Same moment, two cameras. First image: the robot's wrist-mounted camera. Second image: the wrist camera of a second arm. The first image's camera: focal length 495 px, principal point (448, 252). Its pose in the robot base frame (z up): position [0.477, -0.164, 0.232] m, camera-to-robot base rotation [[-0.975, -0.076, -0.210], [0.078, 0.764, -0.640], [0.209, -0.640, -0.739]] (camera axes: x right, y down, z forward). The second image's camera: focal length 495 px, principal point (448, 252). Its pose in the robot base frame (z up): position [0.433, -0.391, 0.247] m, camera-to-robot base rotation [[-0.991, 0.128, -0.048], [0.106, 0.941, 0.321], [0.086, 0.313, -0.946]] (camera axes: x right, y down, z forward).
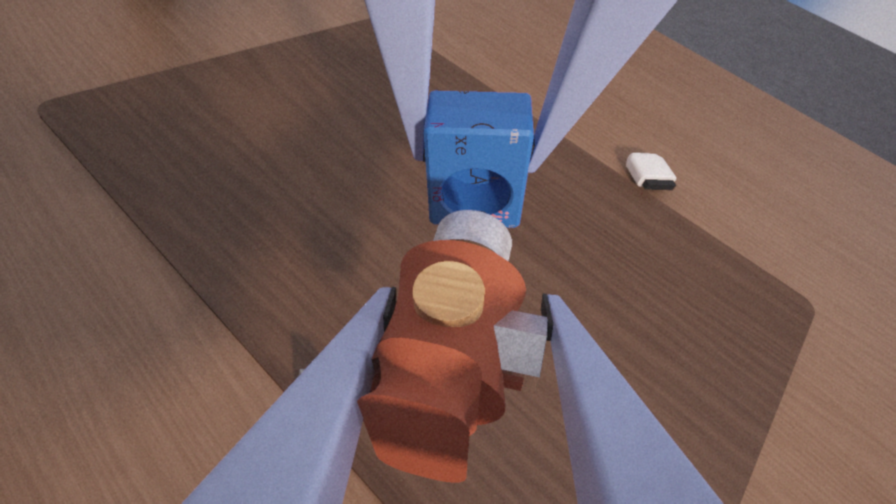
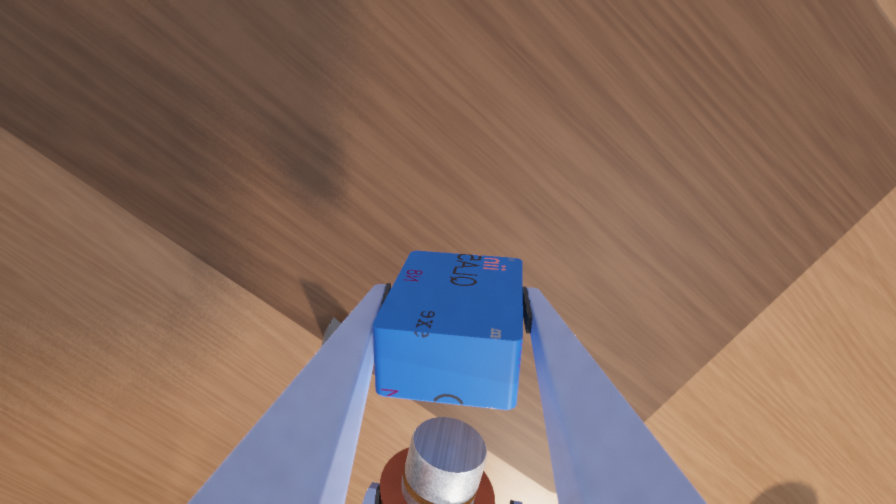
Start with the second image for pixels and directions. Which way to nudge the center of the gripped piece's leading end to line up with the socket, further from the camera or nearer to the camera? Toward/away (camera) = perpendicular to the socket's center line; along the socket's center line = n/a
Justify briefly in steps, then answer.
The second image: tip at (450, 443), socket at (457, 341)
The first image: tip at (474, 235), socket at (475, 195)
Let g be the gap along the axis, d the offset away from the second image's camera, and s the offset to the right in the second image
s ≈ -1.3 mm
In the second image it looks 33.6 mm out along the axis: 0.84 g - 0.54 d = 33.6
In the first image it looks 13.7 mm out along the axis: 0.73 g + 0.68 d + 0.08 s = 13.7
Solving: g = 31.4 mm, d = -13.4 mm
So: Further

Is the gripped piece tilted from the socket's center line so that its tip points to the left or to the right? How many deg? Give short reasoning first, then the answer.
Tip at (450, 443)
20 mm back along its center line: (438, 486)
If it were straight, that would be at (448, 487)
The difference has a component of 10.3 px to the left
At about 2.85 px/mm, that's 10.3 / 2.85 = 3.6 mm
Its tail end leans asin(3.6 / 20) = 10° that way, so its tip points to the right
So: 10° right

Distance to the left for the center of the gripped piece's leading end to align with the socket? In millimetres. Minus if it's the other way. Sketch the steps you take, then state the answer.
Tip at (450, 443), socket at (457, 341)
Gap along the axis ≈ 31.5 mm
Pushed straight in, it lands at (452, 364)
Its miss has a component of 4.2 px to the left
Scale that way ≈ 3.1 px/mm
Offset = 4.2 / 3.1 = 1.4 mm
So: -1.4

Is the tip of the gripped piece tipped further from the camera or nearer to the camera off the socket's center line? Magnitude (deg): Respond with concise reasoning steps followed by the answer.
Tip at (450, 443)
20 mm back along its center line: (438, 486)
If it were straight, that would be at (448, 487)
The difference has a component of 0.8 px nearer to the camera
At about 2.35 px/mm, that's 0.8 / 2.35 = 0.3 mm
Its tail end leans asin(0.3 / 20) = 1° that way, so its tip points further from the camera
So: 1° further

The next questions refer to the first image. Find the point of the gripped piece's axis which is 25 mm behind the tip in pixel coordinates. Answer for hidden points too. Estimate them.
(458, 293)

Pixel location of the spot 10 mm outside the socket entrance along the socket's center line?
(475, 214)

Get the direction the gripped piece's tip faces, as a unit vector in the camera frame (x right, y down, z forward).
[0.24, -0.76, 0.61]

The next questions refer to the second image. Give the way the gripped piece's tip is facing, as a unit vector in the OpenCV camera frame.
[0.20, -0.91, -0.37]

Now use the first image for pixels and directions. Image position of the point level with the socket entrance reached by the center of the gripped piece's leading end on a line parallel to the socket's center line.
(477, 171)

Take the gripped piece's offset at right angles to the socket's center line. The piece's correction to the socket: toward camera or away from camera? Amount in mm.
Away from camera, 13.3 mm.

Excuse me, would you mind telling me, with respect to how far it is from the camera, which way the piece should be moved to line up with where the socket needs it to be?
Farther from the camera
